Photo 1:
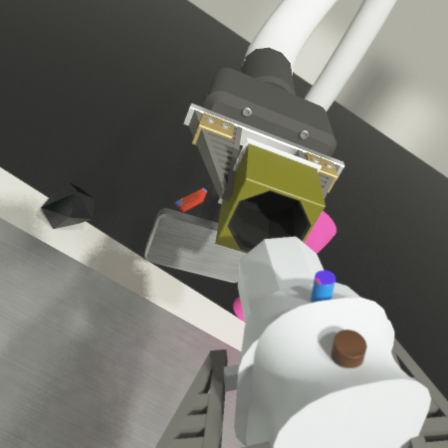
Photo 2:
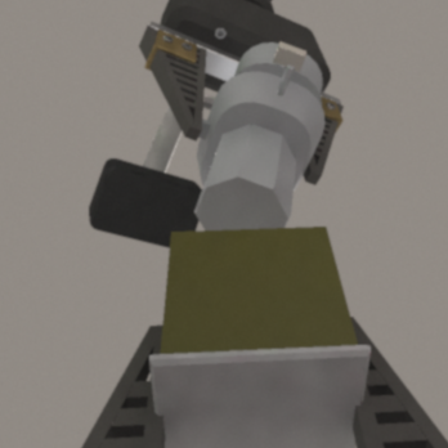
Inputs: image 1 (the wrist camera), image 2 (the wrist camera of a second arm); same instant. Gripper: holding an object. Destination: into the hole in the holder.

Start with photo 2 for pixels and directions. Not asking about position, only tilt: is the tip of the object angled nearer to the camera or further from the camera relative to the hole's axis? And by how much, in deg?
4° nearer

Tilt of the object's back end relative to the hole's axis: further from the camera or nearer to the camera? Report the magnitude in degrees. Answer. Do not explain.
4° further

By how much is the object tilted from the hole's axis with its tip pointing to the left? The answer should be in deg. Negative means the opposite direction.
11

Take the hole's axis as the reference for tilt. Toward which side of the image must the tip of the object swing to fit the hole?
Right

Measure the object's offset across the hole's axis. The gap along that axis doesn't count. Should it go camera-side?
Yes.

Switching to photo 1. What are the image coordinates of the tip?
(276, 266)

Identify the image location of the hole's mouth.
(269, 225)

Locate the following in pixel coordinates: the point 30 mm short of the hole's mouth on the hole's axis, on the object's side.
(270, 281)

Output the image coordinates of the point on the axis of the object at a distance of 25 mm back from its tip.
(296, 329)

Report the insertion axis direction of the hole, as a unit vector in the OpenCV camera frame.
[-0.07, -0.45, 0.89]

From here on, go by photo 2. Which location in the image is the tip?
(241, 216)

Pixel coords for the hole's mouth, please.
(248, 284)

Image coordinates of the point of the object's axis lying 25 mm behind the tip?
(252, 166)

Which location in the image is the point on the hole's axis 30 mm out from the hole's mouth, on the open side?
(241, 198)

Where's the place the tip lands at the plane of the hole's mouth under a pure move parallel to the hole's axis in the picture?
(247, 301)

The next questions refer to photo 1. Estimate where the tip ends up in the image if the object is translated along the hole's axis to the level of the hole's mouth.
(274, 214)

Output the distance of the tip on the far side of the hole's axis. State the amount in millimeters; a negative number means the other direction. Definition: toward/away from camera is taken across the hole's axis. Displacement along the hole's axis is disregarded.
-5.1

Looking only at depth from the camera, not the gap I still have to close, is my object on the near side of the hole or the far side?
It's on the near side.

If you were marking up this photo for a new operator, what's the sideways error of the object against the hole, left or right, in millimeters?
Right, 2.1 mm
